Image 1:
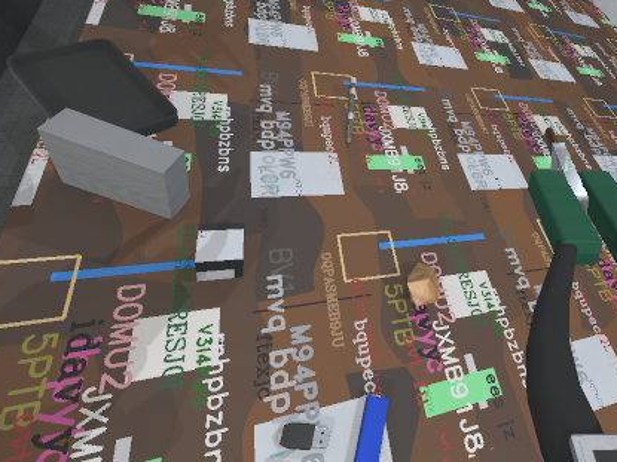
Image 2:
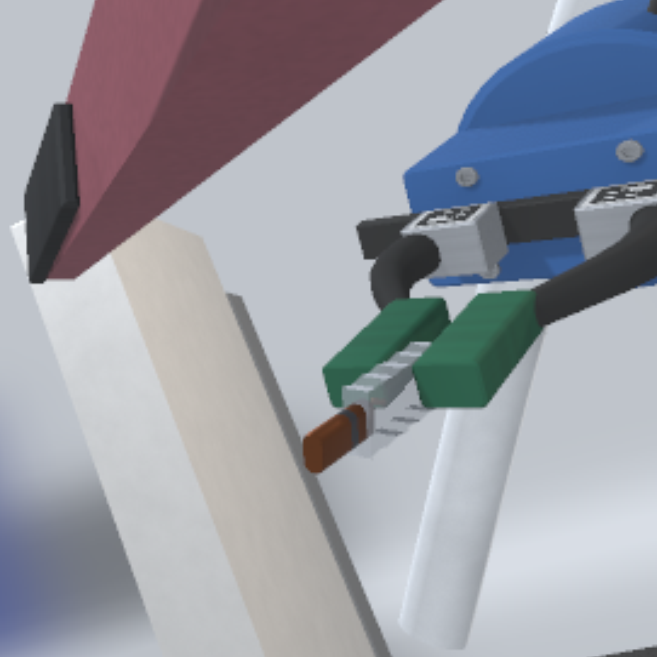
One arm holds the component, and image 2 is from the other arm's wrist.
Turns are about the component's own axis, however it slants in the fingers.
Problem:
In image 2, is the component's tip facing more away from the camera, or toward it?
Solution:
toward
